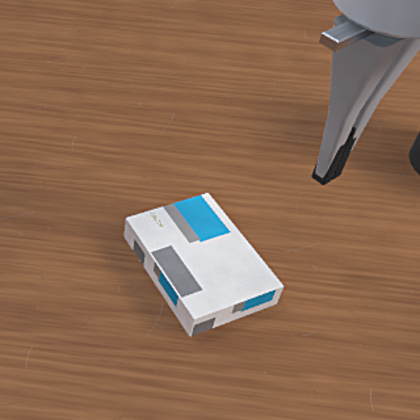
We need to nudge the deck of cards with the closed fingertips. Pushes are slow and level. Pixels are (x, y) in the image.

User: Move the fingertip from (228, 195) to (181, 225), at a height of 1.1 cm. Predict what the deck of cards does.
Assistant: It slides, and turns counterclockwise by about 30° (seen from above).
